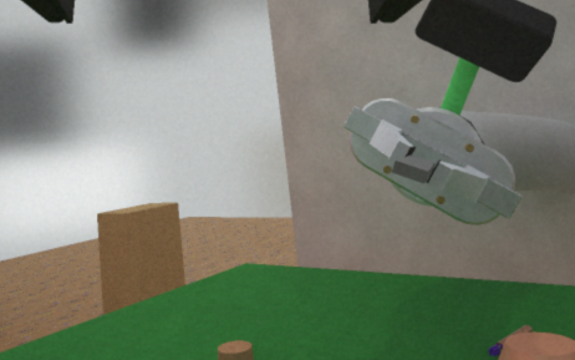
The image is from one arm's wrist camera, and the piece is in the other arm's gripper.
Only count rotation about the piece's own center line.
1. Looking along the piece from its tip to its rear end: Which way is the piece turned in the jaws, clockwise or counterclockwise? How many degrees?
counterclockwise, 11 degrees
